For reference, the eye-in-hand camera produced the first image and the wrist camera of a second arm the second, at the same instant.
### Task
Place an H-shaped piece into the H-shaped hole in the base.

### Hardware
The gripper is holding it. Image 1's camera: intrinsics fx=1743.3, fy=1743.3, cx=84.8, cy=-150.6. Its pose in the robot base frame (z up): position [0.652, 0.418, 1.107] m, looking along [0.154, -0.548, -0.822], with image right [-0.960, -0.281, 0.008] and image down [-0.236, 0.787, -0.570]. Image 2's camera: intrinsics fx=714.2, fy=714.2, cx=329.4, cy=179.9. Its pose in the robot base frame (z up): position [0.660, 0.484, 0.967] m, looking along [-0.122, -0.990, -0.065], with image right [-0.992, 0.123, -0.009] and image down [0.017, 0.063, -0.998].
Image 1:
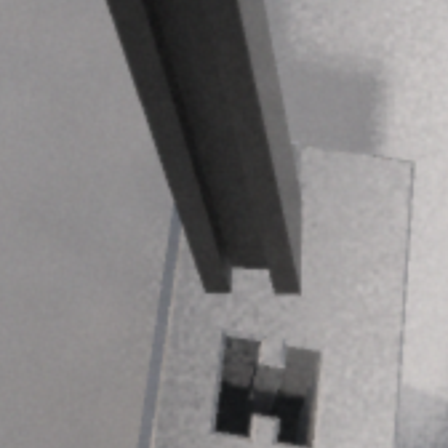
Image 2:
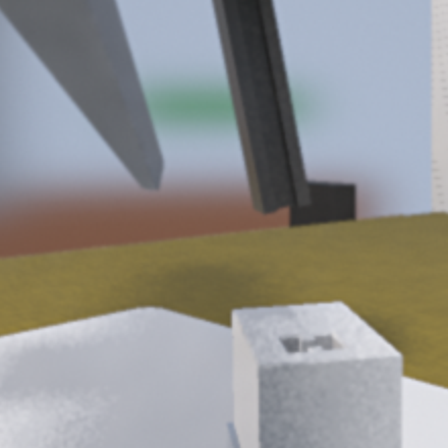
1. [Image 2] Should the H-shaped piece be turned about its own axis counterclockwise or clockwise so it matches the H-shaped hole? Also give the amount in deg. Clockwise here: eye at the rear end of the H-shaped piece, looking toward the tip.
Clockwise, 4°
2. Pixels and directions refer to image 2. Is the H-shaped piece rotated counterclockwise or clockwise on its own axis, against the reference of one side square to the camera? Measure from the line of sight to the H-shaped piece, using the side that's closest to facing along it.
Counterclockwise
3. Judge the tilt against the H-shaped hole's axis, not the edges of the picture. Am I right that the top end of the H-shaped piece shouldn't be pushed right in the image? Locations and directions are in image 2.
No
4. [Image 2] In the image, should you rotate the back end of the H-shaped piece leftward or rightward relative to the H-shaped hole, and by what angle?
Rightward, 10°
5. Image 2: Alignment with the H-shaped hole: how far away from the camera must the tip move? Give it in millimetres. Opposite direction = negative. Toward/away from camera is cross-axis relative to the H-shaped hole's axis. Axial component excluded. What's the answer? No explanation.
-4
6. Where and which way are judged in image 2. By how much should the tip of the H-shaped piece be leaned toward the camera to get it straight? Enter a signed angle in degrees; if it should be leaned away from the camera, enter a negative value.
4°
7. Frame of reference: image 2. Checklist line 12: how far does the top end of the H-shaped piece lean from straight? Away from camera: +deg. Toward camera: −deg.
-4°
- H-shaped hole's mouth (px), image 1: (269, 389)
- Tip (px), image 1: (254, 248)
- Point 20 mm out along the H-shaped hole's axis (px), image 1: (290, 321)
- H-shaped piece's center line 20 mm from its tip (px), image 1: (230, 157)
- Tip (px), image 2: (281, 206)
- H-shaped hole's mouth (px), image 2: (311, 341)
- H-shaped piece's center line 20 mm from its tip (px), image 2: (260, 97)
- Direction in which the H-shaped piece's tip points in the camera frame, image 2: [0.18, 0.97, 0.13]
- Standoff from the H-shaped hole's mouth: 24 mm
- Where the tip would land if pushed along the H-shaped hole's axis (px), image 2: (283, 336)
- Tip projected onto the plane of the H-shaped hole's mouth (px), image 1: (233, 336)
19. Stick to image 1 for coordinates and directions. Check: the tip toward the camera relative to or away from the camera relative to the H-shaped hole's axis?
Away
